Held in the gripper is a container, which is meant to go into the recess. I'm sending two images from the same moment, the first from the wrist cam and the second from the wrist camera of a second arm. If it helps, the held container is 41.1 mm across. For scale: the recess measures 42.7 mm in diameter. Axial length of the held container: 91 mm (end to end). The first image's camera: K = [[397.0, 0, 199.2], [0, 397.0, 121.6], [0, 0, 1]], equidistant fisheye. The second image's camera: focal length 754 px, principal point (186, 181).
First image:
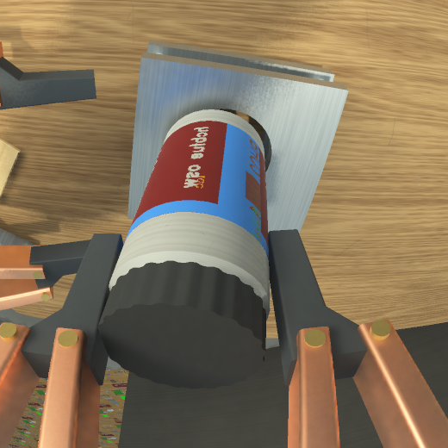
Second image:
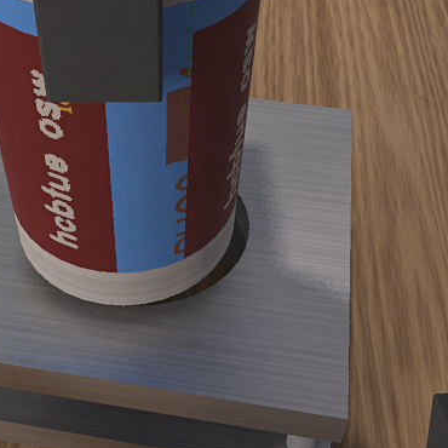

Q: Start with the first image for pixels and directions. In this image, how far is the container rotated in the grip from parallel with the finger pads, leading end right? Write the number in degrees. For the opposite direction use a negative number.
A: 6
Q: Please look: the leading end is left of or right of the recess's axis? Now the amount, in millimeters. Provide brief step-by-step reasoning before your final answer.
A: Leading end at (213, 153), recess at (221, 155)
Gap along the axis ≈ 3.2 mm
Pushed straight in, it lands at (213, 149)
Its miss has a component of 7.2 px left
Scale that way ≈ 2.41 px/mm
Offset = 7.2 / 2.41 = 3.0 mm
Final answer: 3.0 mm left
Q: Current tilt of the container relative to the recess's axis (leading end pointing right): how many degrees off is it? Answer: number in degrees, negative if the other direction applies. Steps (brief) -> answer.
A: Leading end at (213, 153)
50 mm back along its center line: (199, 237)
If it were straight, that would be at (216, 237)
The difference has a component of 16.6 px left
At about 3.32 px/mm, that's 16.6 / 3.32 = 5.0 mm
Its rear end leans asin(5.0 / 50) = 6° that way, so its leading end points right
Final answer: 6
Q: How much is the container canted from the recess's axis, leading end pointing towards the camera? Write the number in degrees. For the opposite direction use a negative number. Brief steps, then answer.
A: Leading end at (213, 153)
50 mm back along its center line: (199, 237)
If it were straight, that would be at (216, 237)
The difference has a component of 0.1 px closer to the camera
At about 2.42 px/mm, that's 0.1 / 2.42 = 0.0 mm
Its rear end leans asin(0.0 / 50) = 0° that way
Final answer: 0
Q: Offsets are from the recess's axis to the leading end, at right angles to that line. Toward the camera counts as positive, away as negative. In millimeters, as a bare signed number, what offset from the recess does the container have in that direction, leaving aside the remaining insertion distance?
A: 3.0
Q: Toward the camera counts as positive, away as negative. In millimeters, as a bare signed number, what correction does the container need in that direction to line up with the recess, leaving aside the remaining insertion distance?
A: -3.0
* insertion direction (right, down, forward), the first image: [0.01, -0.44, 0.90]
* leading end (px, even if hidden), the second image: (127, 220)
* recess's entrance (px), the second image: (143, 220)
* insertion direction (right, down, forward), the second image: [-0.02, 0.74, 0.67]
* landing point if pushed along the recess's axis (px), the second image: (127, 231)
